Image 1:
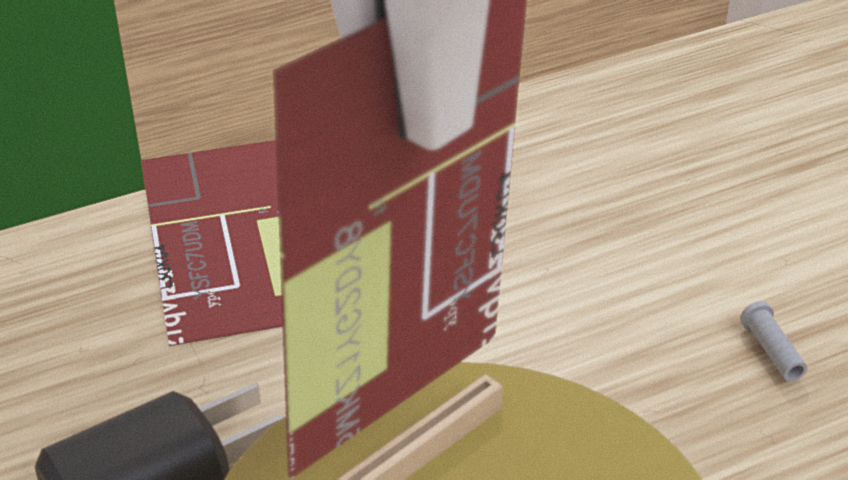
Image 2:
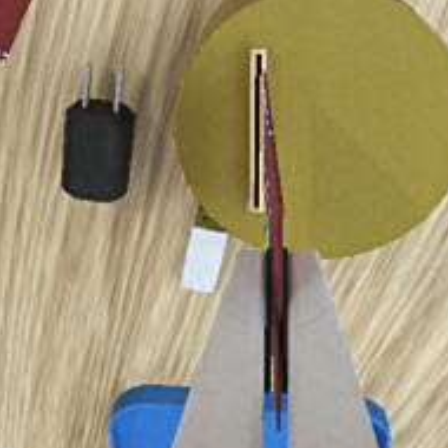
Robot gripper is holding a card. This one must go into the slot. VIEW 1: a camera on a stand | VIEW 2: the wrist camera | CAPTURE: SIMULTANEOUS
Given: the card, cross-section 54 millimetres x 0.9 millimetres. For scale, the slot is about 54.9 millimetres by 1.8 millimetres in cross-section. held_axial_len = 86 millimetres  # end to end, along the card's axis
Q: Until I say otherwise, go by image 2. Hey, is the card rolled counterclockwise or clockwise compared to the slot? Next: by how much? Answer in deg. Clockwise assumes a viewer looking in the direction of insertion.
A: 1° counterclockwise
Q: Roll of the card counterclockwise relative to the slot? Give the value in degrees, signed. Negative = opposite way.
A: 1
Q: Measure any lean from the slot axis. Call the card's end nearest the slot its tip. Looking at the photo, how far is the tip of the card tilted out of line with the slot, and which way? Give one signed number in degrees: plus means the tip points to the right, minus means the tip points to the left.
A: -2°
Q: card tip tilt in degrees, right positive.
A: -2
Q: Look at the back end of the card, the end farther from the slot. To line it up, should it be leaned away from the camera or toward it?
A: Away
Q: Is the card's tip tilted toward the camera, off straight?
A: No.
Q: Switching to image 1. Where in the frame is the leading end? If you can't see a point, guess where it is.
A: (397, 404)
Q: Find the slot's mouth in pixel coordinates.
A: (392, 451)
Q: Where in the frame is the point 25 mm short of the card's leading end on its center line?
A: (400, 306)
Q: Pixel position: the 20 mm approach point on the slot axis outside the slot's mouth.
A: (389, 380)
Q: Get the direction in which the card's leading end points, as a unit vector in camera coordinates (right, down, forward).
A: [-0.04, 0.77, 0.63]
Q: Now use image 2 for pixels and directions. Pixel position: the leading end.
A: (264, 155)
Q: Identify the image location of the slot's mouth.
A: (257, 135)
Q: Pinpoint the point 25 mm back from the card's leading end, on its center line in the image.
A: (267, 191)
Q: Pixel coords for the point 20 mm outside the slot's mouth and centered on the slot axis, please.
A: (257, 161)
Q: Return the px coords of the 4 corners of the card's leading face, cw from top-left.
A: (262, 74), (265, 74), (266, 229), (263, 229)
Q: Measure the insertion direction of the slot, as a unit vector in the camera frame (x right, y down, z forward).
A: [0.00, -0.56, 0.83]
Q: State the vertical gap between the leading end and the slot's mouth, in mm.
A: 15.4
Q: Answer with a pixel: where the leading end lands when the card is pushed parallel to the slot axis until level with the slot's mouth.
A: (264, 135)
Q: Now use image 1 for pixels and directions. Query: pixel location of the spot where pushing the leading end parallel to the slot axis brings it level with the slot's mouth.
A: (399, 458)
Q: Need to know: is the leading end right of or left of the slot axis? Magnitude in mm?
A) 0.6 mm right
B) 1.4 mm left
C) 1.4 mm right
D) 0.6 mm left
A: C
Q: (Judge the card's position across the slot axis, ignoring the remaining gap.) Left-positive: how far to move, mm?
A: 1.4 mm
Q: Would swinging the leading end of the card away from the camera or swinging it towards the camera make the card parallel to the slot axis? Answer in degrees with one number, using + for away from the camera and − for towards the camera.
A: 0
